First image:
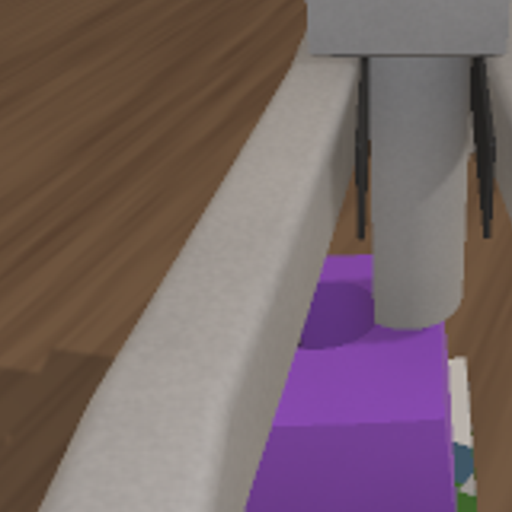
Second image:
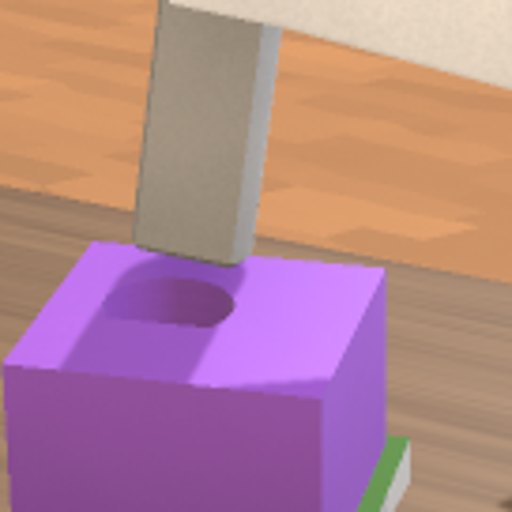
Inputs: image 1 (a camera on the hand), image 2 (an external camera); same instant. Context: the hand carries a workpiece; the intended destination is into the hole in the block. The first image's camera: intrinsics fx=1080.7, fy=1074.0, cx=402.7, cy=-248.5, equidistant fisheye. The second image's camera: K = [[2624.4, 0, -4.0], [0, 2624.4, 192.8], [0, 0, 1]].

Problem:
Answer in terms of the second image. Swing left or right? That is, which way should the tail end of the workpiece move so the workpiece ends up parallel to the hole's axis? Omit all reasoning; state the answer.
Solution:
left
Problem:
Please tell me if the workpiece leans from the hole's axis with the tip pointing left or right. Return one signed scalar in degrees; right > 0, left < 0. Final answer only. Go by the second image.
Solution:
-8
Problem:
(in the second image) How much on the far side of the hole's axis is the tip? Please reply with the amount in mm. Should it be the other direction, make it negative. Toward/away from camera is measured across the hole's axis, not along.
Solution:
12.6
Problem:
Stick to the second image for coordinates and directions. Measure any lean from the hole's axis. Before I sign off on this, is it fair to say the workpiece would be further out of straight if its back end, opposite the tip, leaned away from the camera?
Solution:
Yes
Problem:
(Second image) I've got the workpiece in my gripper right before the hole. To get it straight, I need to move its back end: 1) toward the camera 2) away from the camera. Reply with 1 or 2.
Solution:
1
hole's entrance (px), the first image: [322, 313]
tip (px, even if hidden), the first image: [406, 296]
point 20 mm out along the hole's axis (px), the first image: [305, 208]
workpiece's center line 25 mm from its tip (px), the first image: [407, 169]
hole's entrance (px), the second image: [167, 305]
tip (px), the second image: [190, 250]
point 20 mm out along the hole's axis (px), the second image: [163, 166]
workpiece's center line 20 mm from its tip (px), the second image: [208, 111]
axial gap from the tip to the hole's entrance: 2.3 mm
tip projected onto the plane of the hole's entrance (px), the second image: [191, 265]
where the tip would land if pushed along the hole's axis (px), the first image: [408, 307]
